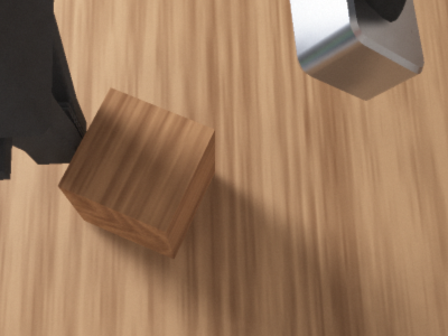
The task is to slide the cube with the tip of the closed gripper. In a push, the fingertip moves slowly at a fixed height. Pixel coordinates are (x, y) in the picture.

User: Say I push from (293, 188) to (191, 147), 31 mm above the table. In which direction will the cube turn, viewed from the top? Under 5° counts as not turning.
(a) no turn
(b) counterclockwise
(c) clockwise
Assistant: b
